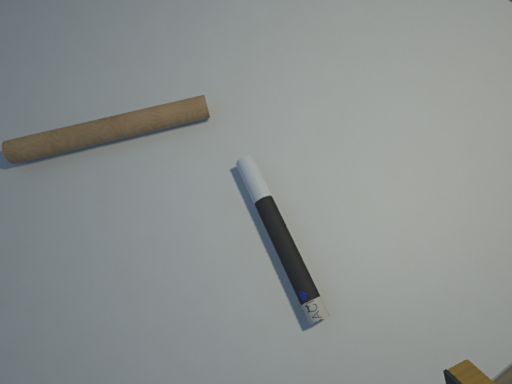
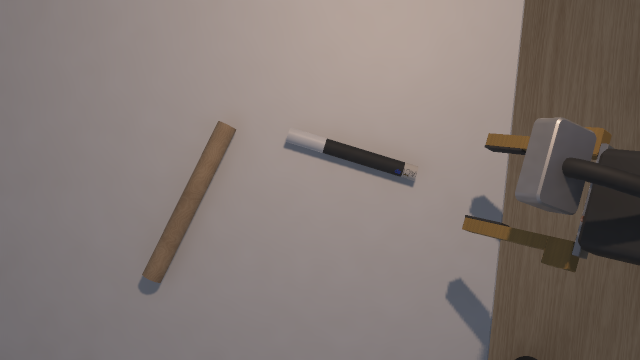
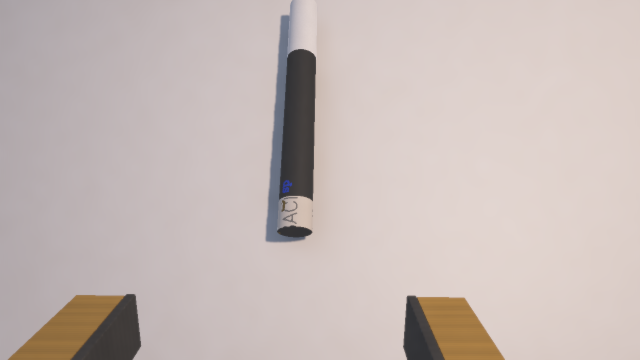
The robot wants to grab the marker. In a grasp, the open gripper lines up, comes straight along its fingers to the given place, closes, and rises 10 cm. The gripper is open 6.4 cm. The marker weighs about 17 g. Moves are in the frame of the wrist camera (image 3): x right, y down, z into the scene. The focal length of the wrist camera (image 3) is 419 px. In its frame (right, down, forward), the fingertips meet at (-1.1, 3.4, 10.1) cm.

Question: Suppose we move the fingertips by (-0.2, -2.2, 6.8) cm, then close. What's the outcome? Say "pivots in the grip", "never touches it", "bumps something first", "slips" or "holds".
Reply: never touches it

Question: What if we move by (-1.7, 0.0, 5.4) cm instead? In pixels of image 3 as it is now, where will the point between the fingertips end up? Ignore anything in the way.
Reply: (242, 271)
